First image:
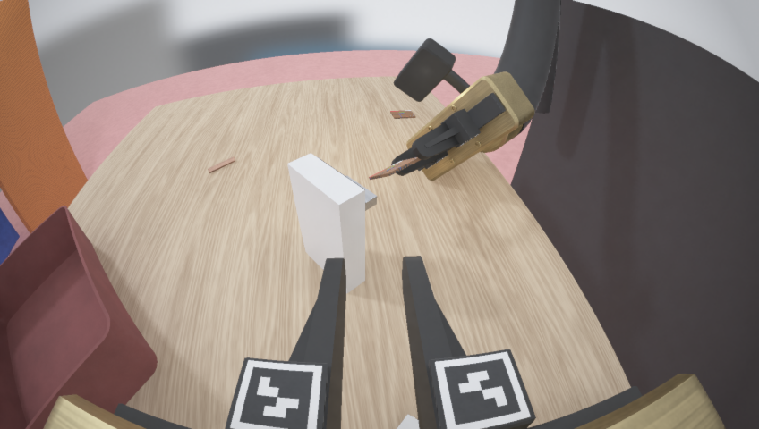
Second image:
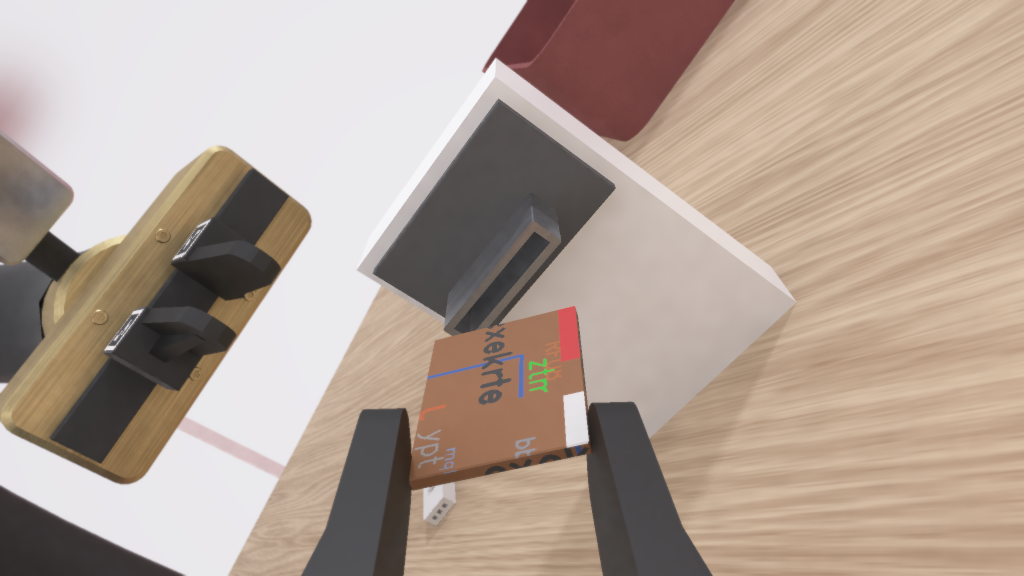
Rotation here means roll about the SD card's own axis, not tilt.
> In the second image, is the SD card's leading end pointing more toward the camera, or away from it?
away
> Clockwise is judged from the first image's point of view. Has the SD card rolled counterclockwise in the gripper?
no
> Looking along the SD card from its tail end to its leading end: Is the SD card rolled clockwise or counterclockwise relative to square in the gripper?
counterclockwise
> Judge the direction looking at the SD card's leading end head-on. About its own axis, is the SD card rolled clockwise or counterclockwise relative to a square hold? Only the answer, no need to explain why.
clockwise
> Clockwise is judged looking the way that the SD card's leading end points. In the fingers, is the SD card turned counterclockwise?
yes
